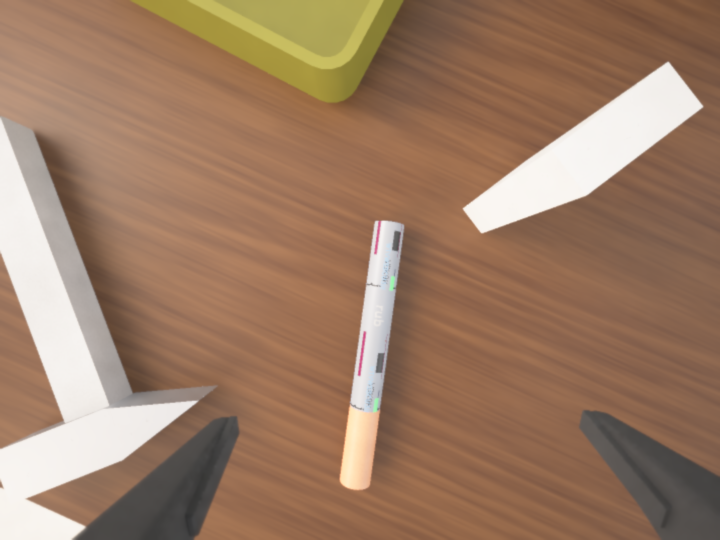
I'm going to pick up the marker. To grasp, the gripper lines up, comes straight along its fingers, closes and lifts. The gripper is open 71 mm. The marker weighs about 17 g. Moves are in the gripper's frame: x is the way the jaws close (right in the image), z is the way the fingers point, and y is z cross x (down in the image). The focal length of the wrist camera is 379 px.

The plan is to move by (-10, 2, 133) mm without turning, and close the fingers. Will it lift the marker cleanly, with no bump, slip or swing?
Yes

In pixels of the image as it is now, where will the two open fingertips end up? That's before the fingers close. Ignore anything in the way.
(294, 253) and (424, 251)

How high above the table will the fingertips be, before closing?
9 mm

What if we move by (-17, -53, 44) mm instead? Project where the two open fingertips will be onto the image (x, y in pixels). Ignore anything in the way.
(200, 150) and (462, 146)

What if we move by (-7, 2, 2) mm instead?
(209, 425) and (539, 419)
